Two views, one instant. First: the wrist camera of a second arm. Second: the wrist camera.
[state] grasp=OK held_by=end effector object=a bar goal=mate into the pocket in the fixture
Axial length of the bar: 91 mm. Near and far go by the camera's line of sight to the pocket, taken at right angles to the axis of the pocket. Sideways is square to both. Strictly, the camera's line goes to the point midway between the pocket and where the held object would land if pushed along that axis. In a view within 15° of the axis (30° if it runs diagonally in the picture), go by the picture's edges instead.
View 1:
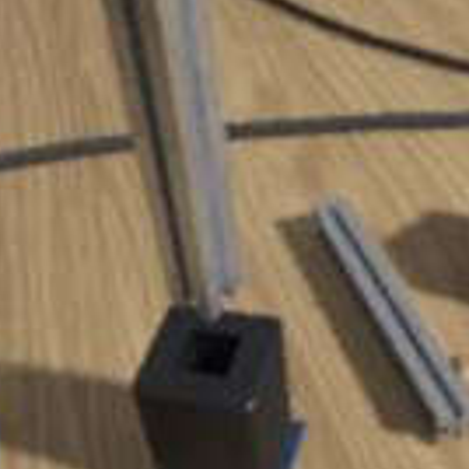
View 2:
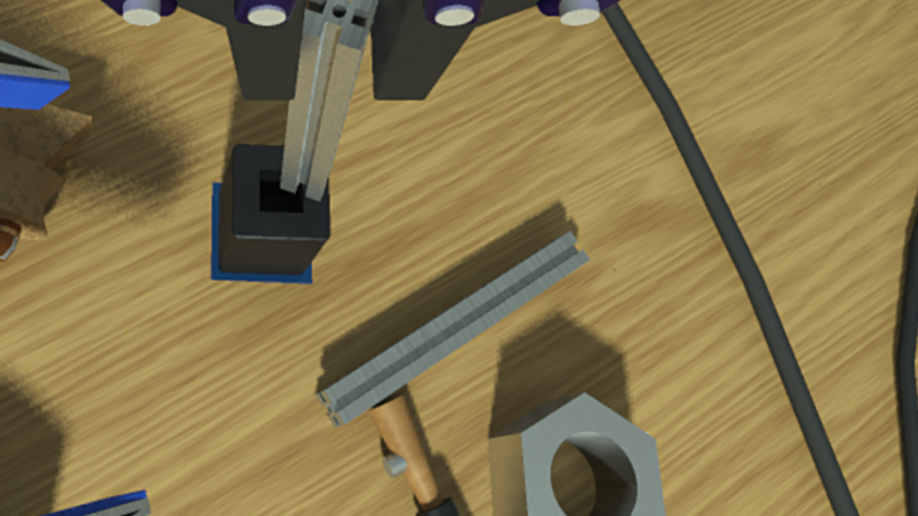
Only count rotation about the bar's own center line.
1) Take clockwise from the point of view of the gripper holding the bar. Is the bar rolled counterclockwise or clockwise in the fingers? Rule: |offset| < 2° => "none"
Clockwise

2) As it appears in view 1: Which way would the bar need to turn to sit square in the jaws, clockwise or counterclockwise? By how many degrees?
Counterclockwise, 19°

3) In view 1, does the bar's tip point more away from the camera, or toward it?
Away

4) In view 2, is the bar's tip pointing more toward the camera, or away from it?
Away

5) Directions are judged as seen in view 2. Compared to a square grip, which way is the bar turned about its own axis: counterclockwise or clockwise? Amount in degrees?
Clockwise, 19°

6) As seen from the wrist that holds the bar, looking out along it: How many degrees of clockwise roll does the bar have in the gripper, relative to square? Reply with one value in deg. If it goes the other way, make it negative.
19
